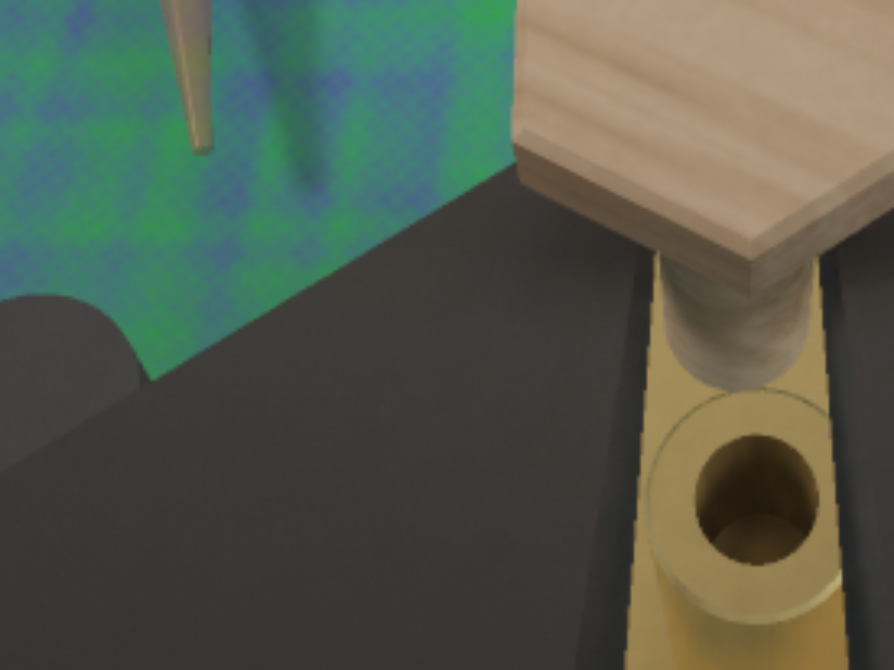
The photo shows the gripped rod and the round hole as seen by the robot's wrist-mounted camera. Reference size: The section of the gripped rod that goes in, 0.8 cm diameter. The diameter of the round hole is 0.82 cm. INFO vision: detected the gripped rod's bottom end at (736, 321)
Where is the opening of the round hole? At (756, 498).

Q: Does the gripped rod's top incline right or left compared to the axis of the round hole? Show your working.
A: Leading end at (736, 321)
30 mm back along its center line: (736, 50)
If it were straight, that would be at (716, 28)
The difference has a component of 18.8 px right
At about 23.72 px/mm, that's 18.8 / 23.72 = 0.8 mm
Its top leans asin(0.8 / 30) = 2° that way, so its leading end points left
=> right
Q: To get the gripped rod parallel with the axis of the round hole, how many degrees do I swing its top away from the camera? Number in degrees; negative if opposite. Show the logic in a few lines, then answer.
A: If it were straight, the gripped rod would be seen about 23° from end-on
It's seen about 21° from end-on
Its top leans 23 - 21 = 2° towards the camera, so its leading end points away from the camera
=> +2
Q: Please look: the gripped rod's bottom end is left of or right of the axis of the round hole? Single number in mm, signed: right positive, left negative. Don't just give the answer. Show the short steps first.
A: Leading end at (736, 321), round hole at (756, 498)
Gap along the axis ≈ 26.7 mm
Pushed straight in, it lands at (748, 488)
Its miss has a component of 7.5 px left
Scale that way ≈ 15.15 px/mm
Offset = 7.5 / 15.15 = 0.5 mm
=> -0.5
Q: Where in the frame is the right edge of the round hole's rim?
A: (818, 493)
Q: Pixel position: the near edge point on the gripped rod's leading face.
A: (740, 383)
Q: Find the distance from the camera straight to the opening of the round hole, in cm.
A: 12.7 cm
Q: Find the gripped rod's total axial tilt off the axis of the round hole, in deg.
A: 3
